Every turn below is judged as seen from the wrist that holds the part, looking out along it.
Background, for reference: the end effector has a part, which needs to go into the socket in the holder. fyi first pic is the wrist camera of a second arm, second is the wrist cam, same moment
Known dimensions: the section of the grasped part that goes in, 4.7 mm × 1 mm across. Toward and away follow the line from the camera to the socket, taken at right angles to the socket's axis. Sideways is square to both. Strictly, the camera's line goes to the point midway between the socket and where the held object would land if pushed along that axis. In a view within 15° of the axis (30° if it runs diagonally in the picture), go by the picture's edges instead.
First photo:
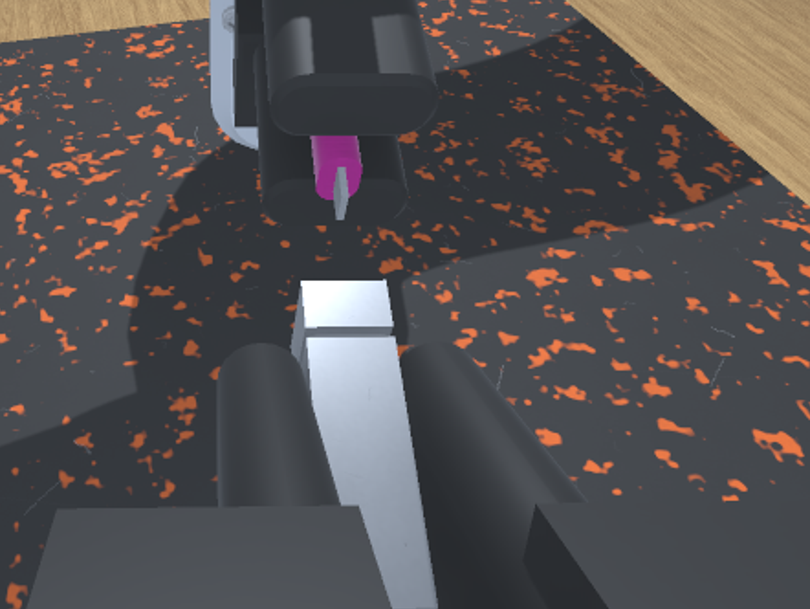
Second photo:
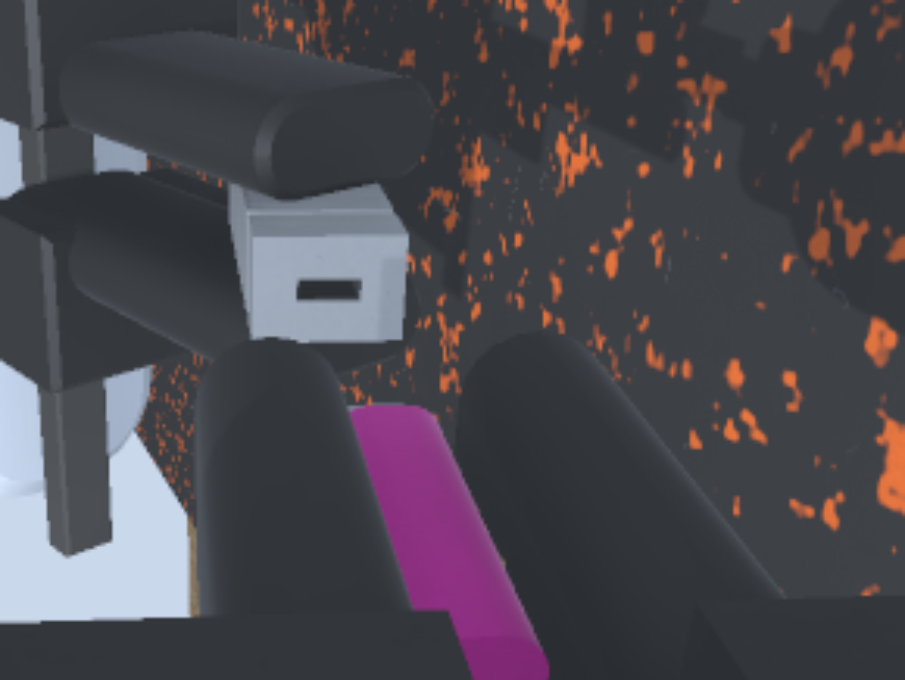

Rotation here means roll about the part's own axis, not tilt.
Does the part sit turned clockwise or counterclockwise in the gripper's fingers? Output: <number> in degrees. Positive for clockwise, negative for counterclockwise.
0
